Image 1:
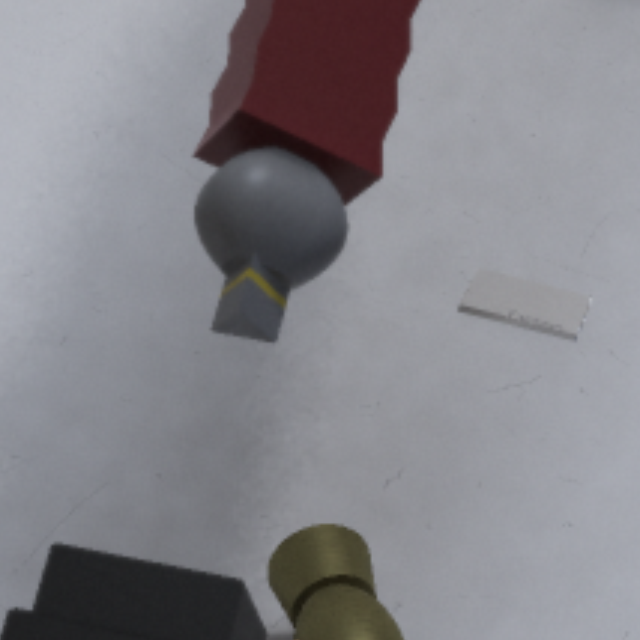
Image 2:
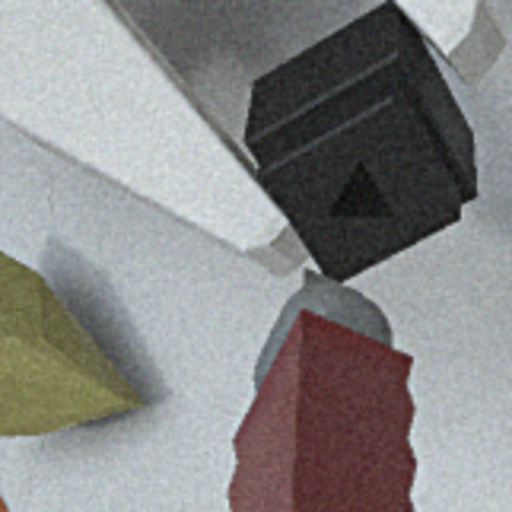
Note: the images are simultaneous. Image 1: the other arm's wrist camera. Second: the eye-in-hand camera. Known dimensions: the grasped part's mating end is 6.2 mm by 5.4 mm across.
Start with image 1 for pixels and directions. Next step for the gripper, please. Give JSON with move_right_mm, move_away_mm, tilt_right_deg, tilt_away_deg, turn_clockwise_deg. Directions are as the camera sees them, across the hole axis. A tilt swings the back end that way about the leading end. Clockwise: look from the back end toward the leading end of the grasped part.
{"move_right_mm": -0.7, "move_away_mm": 3.4, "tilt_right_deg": 0, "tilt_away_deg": -2, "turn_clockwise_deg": 33}
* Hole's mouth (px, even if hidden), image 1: (164, 586)
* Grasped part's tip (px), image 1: (241, 329)
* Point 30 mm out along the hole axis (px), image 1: (244, 286)
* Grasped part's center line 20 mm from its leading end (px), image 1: (290, 148)
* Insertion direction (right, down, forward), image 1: [-0.25, 0.91, -0.33]
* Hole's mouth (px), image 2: (360, 198)
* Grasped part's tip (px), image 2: (325, 293)
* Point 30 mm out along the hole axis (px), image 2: (353, 343)
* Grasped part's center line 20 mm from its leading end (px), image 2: (320, 413)
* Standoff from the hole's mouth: 24.2 mm
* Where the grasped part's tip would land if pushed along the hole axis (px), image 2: (333, 181)
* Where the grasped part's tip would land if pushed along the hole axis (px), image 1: (175, 579)
